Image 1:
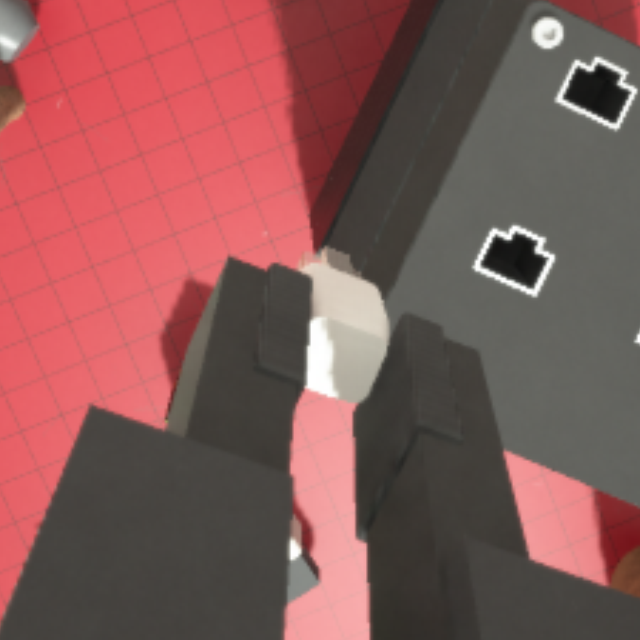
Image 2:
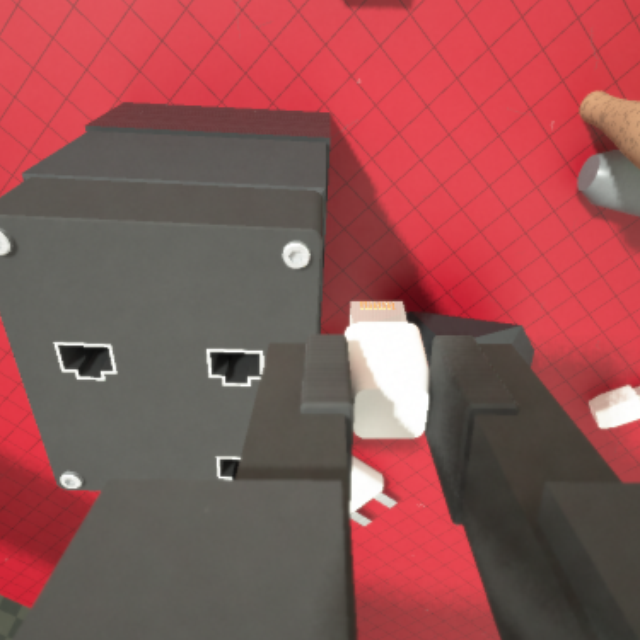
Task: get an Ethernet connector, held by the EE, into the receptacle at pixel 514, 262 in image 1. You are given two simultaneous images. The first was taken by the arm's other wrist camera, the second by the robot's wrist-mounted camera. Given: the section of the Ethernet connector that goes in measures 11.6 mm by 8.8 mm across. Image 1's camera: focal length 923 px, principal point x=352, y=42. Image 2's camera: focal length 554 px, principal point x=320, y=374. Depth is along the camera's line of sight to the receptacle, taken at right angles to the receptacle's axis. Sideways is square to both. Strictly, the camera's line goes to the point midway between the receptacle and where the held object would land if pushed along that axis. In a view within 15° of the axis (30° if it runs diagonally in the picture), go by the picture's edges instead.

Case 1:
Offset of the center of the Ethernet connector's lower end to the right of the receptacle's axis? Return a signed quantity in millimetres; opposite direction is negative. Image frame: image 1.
-34.1
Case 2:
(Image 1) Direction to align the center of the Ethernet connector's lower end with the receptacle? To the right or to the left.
Right
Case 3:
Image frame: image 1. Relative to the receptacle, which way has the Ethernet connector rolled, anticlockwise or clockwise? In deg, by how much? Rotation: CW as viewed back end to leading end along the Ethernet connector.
Anticlockwise, 2.6°
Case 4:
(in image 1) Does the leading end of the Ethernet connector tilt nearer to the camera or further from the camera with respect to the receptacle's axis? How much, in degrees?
0.0°
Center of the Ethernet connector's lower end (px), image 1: x=325, y=276
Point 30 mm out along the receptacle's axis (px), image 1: x=561, y=324
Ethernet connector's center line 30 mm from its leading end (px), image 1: x=336, y=343
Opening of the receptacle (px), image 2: x=235, y=364
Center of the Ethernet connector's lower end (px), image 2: x=375, y=313
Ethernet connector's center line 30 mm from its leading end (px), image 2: x=387, y=393
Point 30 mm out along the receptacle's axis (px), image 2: x=215, y=447
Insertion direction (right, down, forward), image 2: [0.01, -0.58, 0.81]
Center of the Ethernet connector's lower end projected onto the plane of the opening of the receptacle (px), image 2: x=375, y=310
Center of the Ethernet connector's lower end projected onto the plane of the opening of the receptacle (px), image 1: x=325, y=273
